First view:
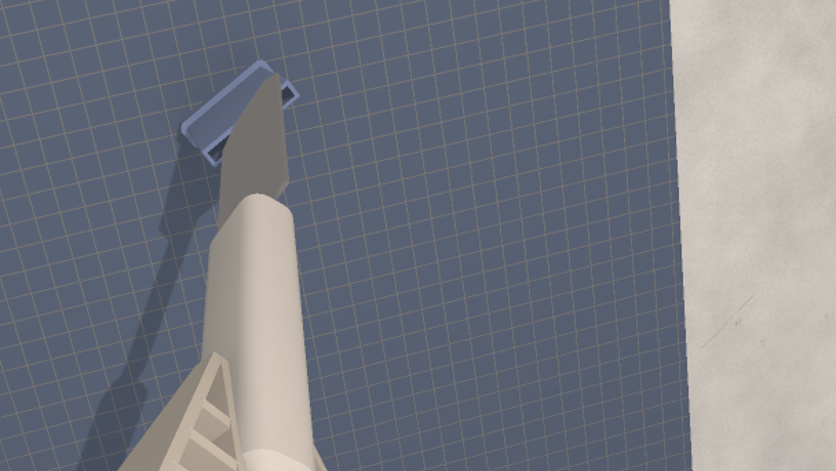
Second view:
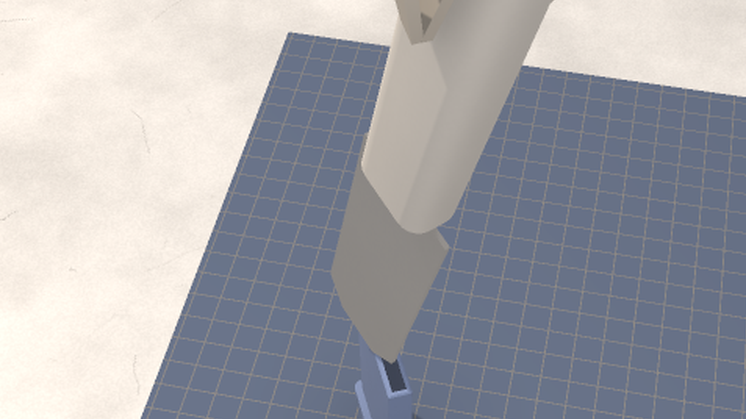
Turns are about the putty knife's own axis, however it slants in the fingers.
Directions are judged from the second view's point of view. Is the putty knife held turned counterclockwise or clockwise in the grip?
counterclockwise

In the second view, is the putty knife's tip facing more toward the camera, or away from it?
away

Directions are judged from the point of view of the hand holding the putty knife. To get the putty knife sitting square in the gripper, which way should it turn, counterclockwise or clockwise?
clockwise
